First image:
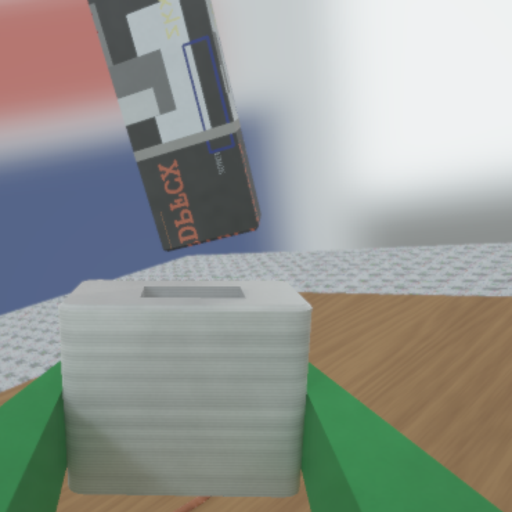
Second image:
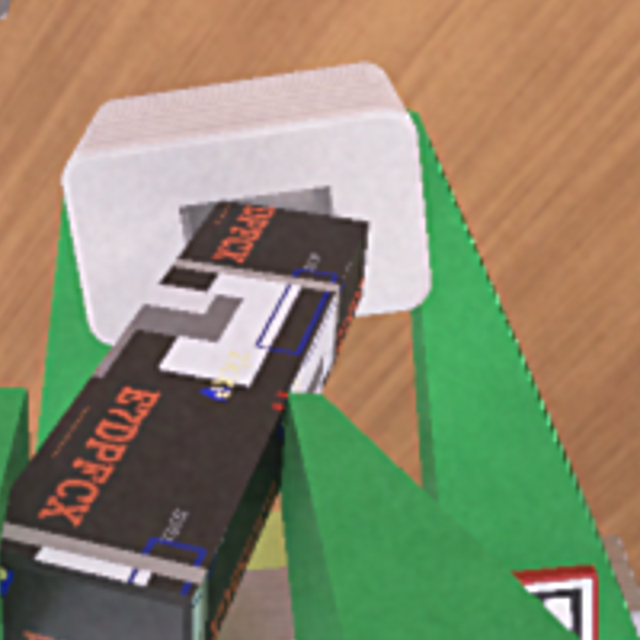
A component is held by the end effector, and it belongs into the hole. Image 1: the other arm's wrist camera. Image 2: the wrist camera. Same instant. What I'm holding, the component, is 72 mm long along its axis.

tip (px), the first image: (213, 235)
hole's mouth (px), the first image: (192, 291)
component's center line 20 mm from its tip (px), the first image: (186, 134)
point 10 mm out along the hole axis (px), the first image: (192, 242)
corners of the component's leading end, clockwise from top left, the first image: (176, 239), (258, 219), (256, 230), (168, 251)
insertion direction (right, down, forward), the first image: [0.00, 0.96, 0.26]
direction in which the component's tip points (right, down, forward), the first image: [0.29, 0.89, 0.35]
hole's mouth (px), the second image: (260, 238)
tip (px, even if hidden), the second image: (292, 245)
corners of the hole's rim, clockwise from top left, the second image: (178, 206), (330, 185), (340, 270), (191, 289)
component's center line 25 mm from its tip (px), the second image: (238, 341)
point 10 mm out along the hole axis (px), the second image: (260, 261)
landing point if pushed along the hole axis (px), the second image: (289, 221)
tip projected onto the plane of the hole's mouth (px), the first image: (212, 290)
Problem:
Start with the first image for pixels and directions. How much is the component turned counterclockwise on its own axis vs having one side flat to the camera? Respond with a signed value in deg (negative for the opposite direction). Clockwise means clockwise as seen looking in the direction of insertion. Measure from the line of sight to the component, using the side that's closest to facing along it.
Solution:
-11
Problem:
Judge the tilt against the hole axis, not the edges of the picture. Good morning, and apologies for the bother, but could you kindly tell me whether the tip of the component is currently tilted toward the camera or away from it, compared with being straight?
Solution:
Away
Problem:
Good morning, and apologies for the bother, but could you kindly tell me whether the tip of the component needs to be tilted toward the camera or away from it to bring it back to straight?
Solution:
Toward
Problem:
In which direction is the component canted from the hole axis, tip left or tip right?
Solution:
right
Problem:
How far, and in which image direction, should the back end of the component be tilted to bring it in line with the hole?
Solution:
16° to the right
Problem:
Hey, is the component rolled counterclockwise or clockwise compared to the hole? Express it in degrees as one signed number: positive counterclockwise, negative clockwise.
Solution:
-11
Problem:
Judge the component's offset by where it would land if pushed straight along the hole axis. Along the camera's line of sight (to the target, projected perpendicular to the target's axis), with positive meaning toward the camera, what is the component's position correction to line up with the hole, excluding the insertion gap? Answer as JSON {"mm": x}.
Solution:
{"mm": 2.0}
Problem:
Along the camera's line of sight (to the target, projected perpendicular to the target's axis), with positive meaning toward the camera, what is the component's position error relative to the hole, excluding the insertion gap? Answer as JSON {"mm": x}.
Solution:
{"mm": -2.0}
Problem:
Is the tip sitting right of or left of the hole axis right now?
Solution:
right
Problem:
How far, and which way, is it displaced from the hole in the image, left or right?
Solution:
4.2 mm right
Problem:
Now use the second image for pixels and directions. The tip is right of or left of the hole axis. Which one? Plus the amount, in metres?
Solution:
0.0041 m right
